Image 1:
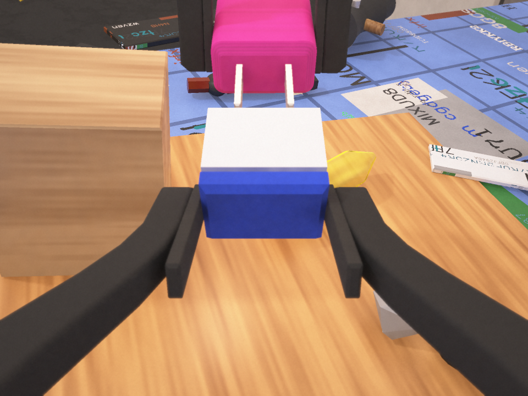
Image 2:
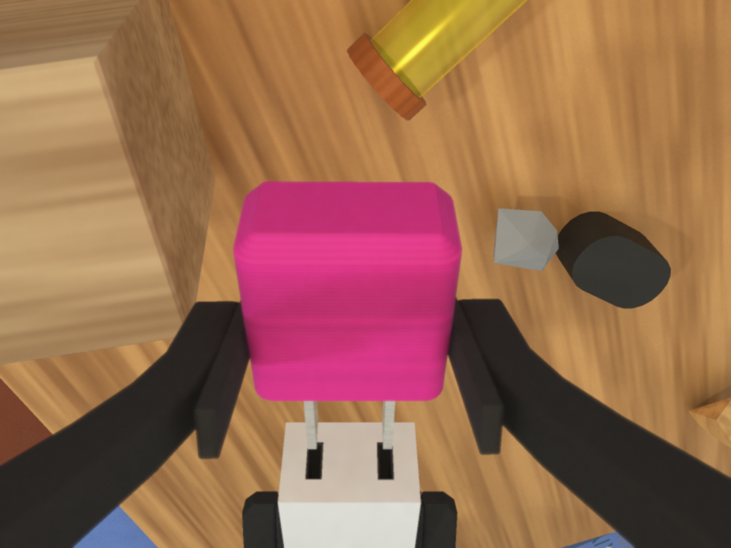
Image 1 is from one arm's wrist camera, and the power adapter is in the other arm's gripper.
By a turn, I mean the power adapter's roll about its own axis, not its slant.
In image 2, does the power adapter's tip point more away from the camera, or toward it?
away
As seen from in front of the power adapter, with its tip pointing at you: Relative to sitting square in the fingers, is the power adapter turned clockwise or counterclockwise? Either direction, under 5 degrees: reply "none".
none
